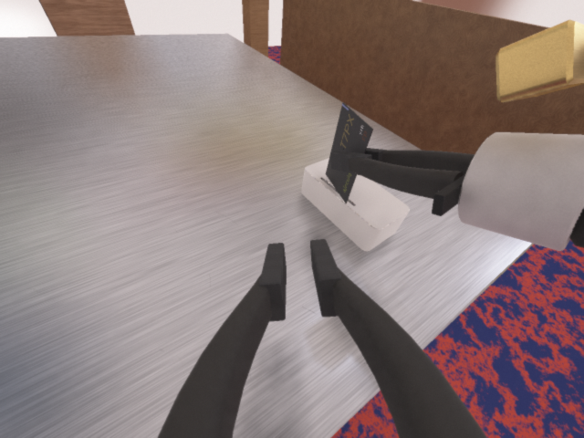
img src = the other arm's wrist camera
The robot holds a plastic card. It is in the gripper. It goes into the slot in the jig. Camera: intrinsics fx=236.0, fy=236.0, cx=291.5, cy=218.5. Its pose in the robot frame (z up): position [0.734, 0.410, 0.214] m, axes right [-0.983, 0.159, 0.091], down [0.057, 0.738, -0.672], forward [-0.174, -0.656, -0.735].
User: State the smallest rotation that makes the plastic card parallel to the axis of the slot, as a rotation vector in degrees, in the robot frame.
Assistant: [0, 0, 0]
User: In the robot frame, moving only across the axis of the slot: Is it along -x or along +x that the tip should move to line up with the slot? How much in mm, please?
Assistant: 2 mm -x
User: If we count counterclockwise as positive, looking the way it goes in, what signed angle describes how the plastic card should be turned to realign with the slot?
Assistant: 17°
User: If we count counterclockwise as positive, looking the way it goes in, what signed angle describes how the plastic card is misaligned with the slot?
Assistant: -17°
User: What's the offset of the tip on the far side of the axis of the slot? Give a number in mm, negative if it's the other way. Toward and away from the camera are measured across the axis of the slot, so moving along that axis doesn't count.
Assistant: 2
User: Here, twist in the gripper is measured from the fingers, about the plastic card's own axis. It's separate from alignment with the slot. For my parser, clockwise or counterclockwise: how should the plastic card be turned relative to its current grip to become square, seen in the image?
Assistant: counterclockwise
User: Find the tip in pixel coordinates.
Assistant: (335, 188)
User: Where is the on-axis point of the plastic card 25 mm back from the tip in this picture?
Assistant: (340, 170)
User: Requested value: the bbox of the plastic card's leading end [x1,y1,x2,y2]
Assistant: [325, 174, 345, 203]
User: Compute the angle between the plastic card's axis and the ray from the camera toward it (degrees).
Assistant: 52
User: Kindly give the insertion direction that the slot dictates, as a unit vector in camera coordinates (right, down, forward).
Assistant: [-0.09, 0.67, 0.73]
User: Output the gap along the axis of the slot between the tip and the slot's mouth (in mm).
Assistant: 2
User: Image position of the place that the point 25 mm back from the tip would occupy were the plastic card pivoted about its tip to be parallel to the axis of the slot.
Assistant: (340, 170)
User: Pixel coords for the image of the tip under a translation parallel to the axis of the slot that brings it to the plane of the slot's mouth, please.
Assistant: (334, 189)
